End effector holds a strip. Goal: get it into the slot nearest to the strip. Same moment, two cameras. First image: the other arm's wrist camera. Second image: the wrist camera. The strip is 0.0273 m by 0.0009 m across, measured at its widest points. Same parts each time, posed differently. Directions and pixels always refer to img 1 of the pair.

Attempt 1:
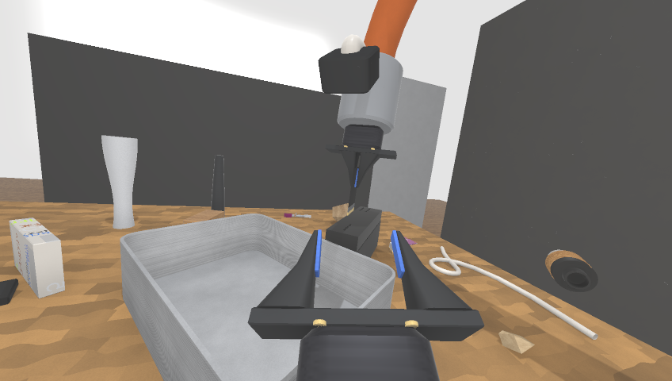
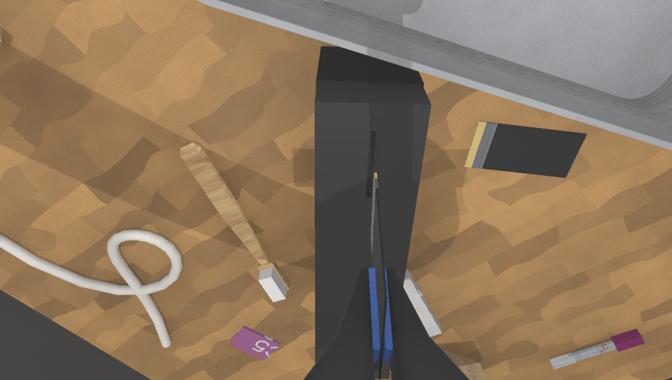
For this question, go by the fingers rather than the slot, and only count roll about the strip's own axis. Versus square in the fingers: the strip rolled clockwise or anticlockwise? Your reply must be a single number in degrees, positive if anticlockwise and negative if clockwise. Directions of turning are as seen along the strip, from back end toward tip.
0
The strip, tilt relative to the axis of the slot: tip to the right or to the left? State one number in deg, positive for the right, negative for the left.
-1
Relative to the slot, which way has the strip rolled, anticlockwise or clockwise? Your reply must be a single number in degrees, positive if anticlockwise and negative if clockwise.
+1
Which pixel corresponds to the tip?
(350, 212)
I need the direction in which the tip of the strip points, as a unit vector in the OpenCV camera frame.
[-0.11, 0.97, 0.22]

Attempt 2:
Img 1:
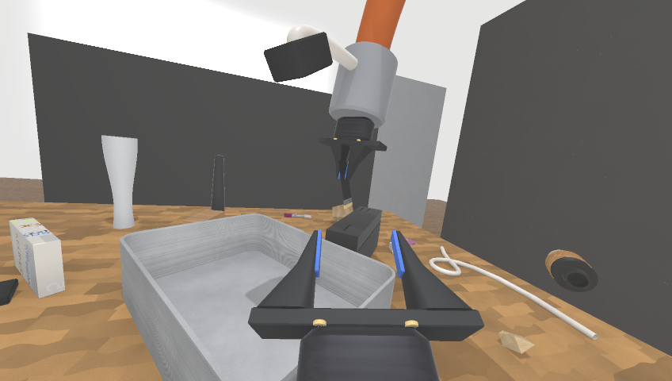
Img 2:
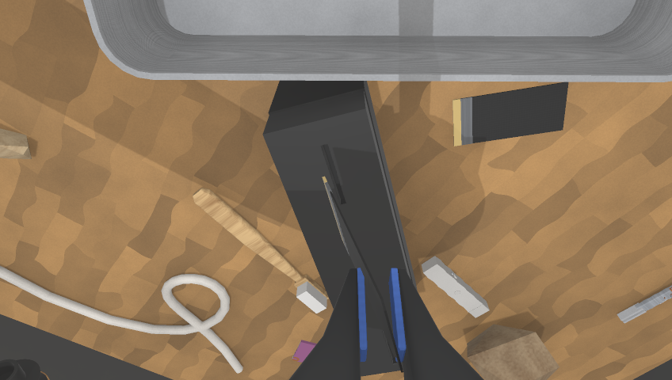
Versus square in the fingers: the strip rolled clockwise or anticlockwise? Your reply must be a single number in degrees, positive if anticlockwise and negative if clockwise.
+15
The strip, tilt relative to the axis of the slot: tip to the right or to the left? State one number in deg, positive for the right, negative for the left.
+14
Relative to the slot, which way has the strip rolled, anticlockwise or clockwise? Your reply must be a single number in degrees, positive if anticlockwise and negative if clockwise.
-1
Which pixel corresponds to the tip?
(348, 206)
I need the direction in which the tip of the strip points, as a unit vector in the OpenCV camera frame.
[0.13, 0.99, 0.05]

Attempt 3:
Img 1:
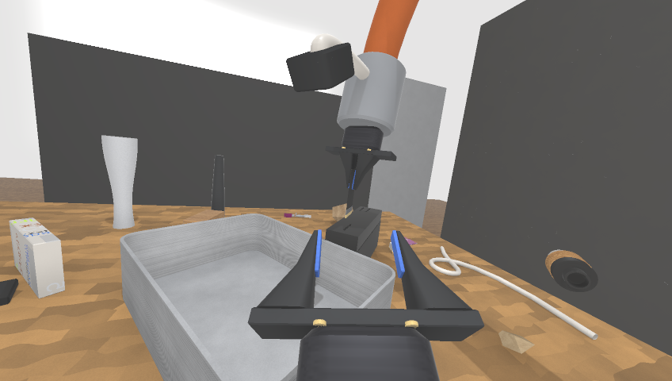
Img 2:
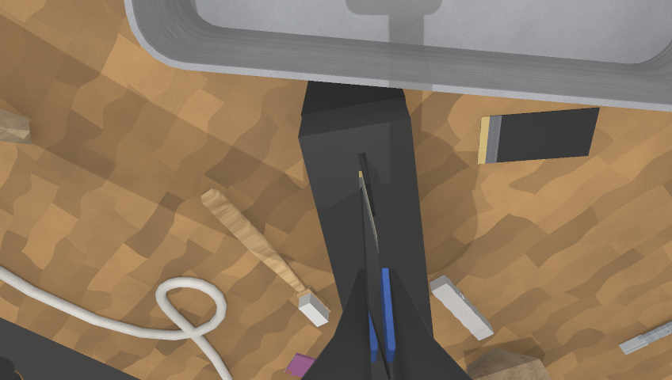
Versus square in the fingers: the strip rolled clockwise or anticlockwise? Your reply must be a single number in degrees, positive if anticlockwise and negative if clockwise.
+14
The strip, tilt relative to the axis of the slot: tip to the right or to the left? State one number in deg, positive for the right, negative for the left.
0
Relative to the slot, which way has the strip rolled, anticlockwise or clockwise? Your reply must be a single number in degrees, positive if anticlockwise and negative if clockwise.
+3
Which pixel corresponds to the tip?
(348, 215)
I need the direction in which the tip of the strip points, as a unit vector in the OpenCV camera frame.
[-0.11, 0.98, 0.16]
